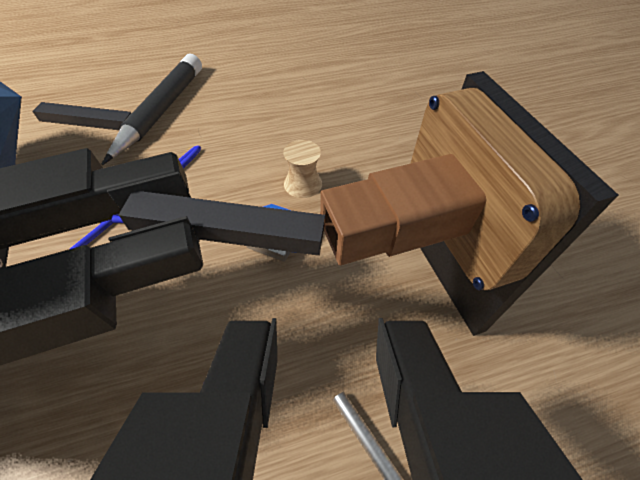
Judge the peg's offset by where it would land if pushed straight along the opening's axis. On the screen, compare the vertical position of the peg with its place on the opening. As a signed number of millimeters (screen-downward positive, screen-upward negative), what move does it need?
-1.6 mm
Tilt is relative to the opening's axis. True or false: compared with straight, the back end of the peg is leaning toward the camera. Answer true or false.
false
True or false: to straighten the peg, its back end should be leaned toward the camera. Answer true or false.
true
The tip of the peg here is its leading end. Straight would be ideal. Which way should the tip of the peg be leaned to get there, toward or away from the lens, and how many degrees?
Away from the lens, 16°
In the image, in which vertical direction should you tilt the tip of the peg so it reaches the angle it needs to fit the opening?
Up
